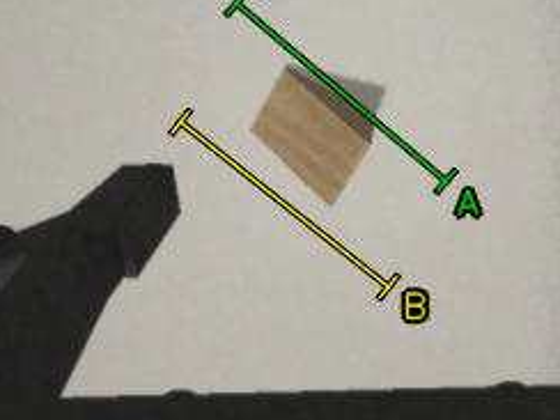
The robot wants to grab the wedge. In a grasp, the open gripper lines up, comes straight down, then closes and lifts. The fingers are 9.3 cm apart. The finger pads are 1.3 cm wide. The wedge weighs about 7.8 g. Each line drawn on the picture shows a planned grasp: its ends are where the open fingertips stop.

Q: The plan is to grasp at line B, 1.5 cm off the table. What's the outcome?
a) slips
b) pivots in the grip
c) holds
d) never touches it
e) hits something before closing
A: d
